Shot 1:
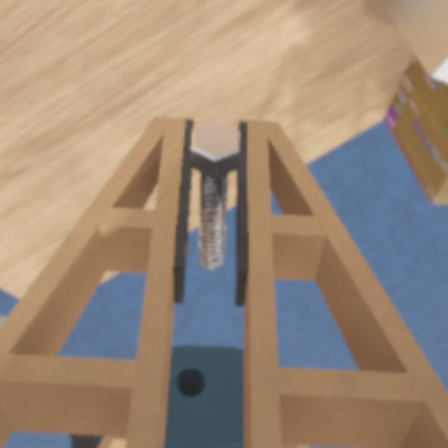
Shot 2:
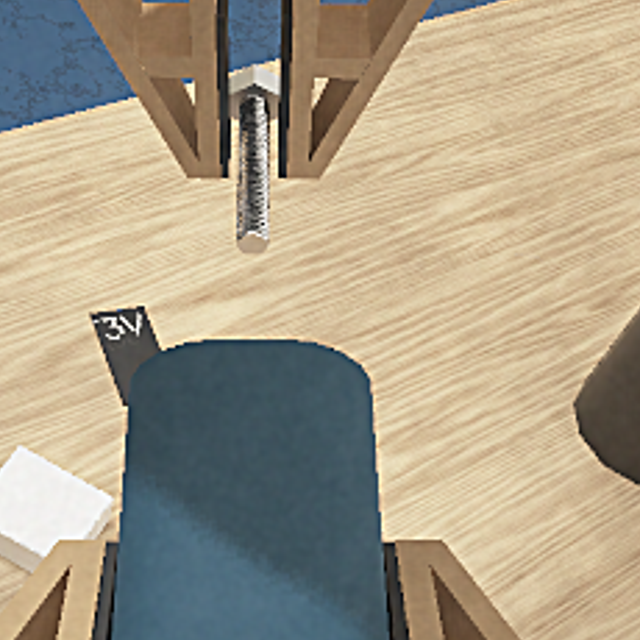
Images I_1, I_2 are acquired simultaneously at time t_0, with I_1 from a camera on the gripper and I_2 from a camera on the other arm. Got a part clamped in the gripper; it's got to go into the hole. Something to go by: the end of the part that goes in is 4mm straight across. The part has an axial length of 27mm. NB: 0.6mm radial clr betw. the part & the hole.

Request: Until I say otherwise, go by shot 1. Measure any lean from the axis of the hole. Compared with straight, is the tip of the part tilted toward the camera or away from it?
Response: The tip is tilted 2° away from the camera.
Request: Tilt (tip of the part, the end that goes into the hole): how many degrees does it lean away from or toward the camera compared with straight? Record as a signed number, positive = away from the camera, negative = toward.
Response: 2°
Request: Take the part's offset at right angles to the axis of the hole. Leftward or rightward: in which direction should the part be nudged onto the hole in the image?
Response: Leftward
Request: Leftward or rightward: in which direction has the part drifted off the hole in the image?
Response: Rightward
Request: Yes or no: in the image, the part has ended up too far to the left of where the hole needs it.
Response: No
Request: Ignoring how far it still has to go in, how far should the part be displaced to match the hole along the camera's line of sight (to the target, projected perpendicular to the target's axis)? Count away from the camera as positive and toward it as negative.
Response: -6.2 mm
